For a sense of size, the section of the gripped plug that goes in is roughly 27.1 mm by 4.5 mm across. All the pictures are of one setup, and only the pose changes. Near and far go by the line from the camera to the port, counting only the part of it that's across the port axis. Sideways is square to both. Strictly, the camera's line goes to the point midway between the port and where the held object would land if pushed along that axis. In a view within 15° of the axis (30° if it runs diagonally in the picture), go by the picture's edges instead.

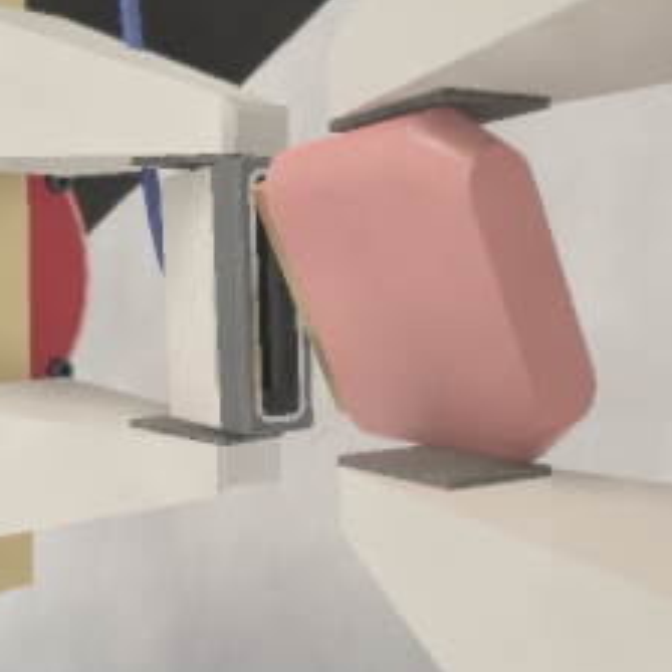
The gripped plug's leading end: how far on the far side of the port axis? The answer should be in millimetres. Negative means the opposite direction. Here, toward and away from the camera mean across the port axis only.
0.0

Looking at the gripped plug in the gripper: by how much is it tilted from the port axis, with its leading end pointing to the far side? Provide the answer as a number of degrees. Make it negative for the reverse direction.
0.0

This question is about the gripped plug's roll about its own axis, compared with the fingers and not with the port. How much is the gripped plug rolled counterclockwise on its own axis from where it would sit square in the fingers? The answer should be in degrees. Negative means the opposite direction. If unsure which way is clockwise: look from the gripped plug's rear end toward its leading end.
22.6

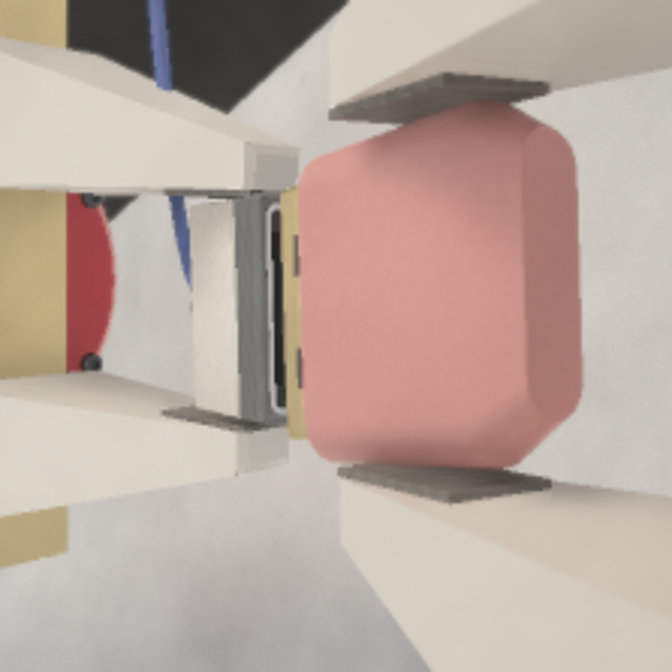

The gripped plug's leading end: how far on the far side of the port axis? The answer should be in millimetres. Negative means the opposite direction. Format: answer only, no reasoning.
-14.9

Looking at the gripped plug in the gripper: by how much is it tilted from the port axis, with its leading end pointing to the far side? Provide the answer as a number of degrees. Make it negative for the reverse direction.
-5.2

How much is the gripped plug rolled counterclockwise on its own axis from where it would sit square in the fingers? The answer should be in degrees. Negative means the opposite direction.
-3.6

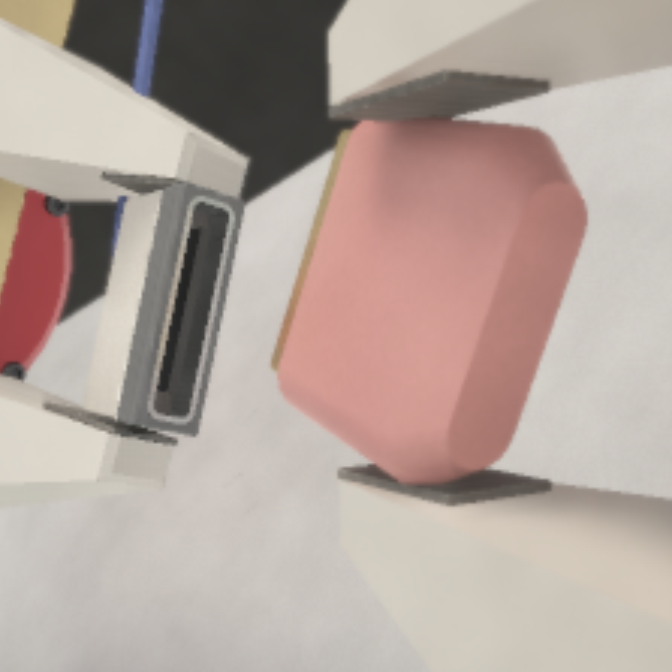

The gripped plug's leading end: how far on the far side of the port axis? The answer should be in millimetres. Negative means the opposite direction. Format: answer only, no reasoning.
5.5

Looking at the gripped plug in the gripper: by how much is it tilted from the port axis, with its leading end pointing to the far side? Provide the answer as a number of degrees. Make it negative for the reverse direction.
3.4

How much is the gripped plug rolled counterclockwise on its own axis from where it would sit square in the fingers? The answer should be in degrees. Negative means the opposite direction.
-15.0

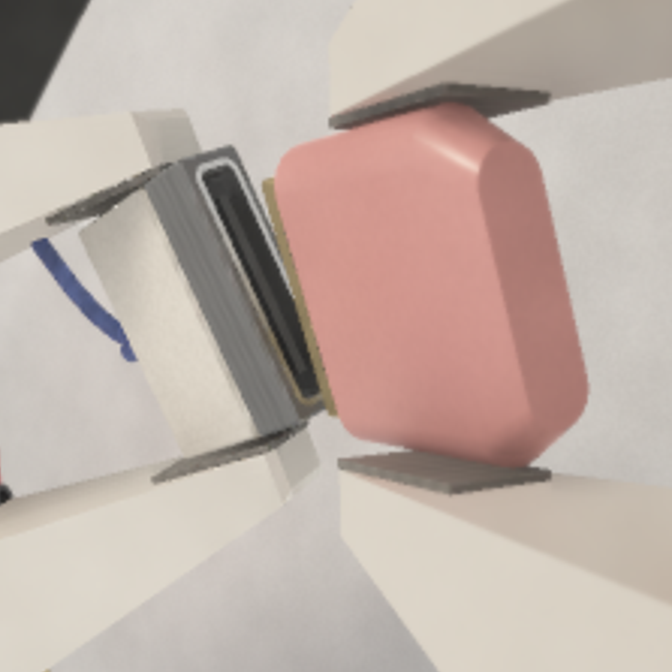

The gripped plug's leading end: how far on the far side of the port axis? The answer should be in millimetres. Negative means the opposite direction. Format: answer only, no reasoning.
0.7

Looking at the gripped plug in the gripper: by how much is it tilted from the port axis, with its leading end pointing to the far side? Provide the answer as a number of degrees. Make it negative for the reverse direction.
16.8

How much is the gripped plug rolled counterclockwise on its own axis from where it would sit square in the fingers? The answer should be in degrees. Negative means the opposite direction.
16.7

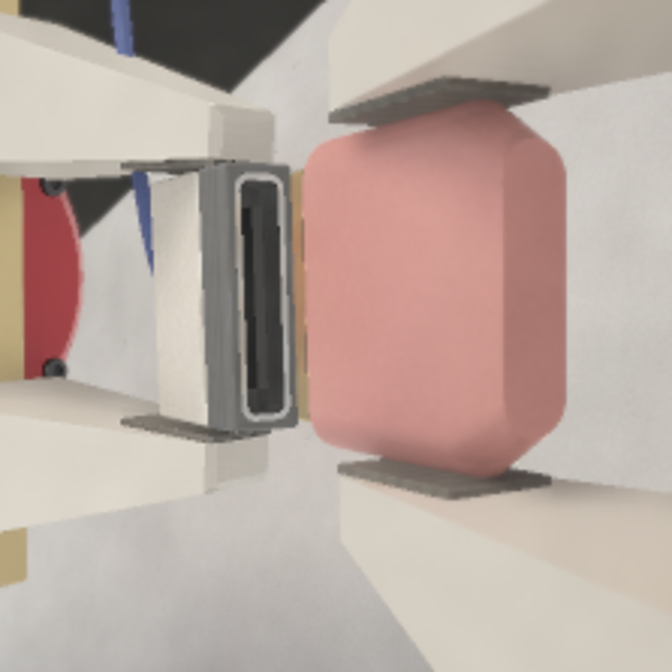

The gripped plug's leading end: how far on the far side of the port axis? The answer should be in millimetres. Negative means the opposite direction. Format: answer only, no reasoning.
0.0

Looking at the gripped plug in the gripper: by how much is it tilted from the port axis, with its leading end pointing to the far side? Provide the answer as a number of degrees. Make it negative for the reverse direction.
0.0

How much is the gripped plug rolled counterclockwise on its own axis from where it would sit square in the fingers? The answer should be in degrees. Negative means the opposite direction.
0.0

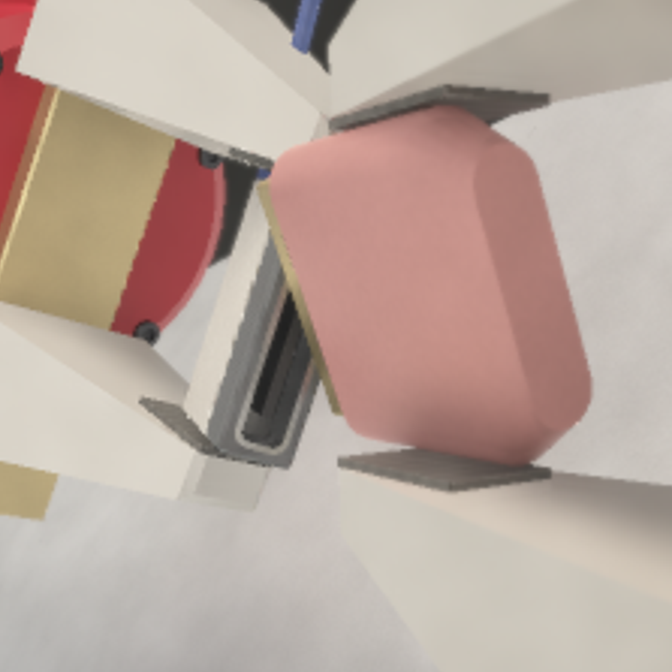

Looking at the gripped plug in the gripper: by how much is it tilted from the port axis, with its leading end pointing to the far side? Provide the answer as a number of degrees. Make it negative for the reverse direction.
-10.5

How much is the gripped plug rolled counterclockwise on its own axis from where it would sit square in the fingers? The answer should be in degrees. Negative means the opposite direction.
19.5

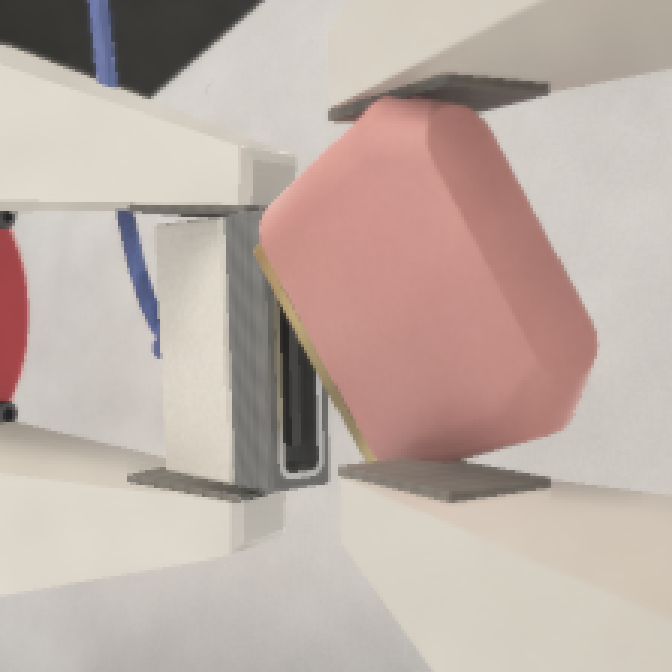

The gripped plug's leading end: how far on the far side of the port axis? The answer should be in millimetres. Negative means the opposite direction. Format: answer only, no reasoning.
0.0

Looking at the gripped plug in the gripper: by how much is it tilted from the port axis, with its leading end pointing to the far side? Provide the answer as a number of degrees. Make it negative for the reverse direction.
14.4

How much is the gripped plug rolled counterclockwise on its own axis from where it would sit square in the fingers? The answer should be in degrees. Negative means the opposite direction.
21.9

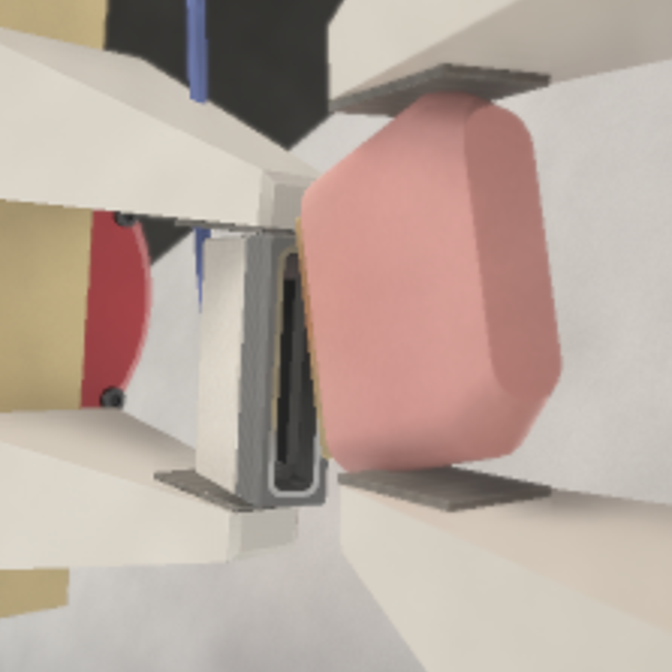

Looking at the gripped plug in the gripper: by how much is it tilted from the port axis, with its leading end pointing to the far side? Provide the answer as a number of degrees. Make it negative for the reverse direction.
2.6

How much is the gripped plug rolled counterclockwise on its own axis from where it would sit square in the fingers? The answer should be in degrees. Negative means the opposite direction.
-0.1
